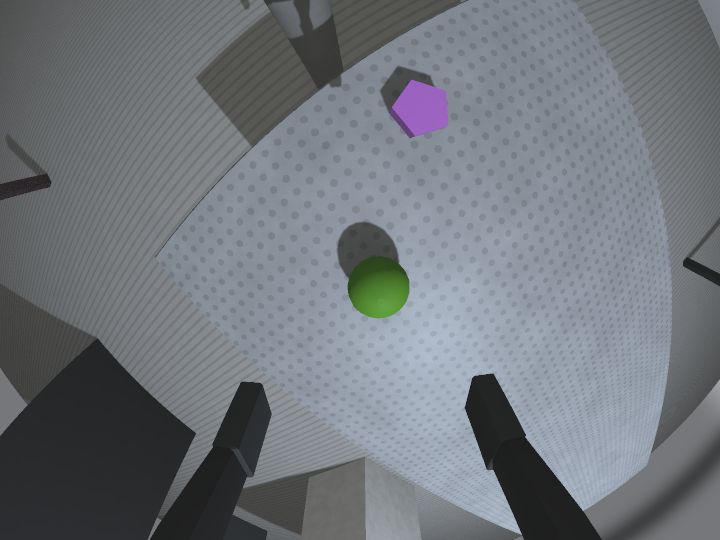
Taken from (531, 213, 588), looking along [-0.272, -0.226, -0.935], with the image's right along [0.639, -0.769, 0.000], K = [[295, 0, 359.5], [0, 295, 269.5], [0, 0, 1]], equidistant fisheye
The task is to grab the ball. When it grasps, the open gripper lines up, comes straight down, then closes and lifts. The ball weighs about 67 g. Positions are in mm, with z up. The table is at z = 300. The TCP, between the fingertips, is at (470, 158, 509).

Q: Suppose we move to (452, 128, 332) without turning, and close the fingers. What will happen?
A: It's held firmly, and lifts cleanly.
